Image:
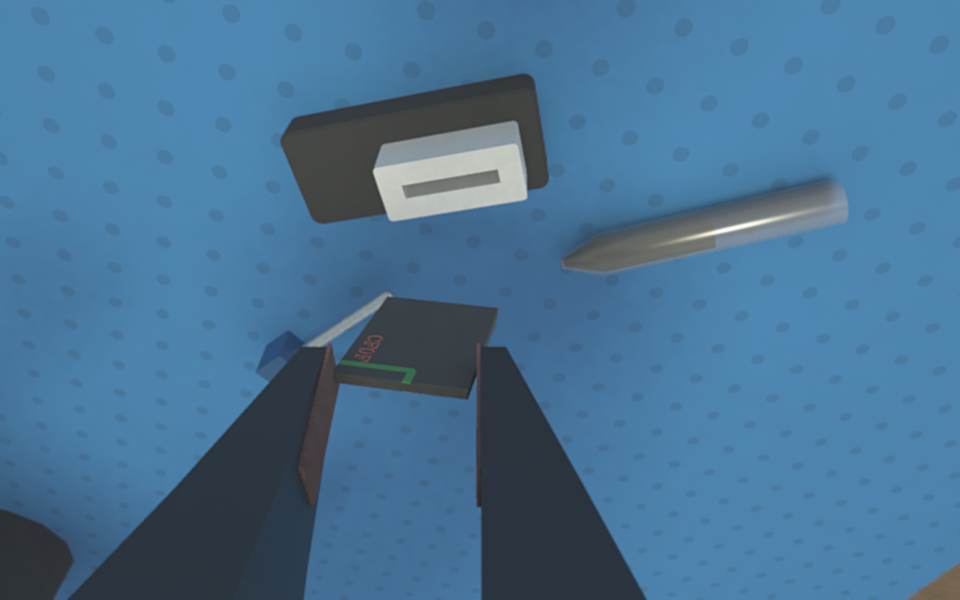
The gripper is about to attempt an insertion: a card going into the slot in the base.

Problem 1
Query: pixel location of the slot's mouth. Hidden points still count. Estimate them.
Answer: (450, 184)

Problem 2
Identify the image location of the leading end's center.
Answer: (442, 306)

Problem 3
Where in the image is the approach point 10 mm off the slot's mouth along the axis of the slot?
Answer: (448, 203)

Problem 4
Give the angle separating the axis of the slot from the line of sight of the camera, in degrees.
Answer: 29

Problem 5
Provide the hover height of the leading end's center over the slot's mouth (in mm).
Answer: 47

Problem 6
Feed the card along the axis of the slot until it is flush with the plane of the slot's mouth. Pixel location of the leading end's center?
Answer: (455, 194)

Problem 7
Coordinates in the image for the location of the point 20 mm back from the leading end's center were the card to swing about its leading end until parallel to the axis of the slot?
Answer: (434, 372)

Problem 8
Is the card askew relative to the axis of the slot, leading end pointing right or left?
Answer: Right

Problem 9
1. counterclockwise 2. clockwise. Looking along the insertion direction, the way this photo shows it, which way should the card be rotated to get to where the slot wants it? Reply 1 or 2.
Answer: 1

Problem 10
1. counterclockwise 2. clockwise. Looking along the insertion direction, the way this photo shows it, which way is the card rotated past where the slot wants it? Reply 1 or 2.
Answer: 2

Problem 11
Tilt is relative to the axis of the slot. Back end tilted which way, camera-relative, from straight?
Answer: Toward the camera.

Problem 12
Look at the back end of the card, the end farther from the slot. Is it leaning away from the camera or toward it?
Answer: Toward it

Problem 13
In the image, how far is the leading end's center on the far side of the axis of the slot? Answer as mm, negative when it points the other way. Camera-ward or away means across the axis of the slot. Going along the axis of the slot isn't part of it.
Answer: 3

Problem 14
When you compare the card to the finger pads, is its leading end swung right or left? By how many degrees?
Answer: 11° right
